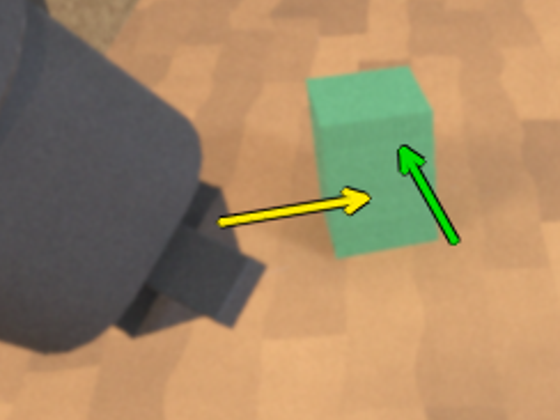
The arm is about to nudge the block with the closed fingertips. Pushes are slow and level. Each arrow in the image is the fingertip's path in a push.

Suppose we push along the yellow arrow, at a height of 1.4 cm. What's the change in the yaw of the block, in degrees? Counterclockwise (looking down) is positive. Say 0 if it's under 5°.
0
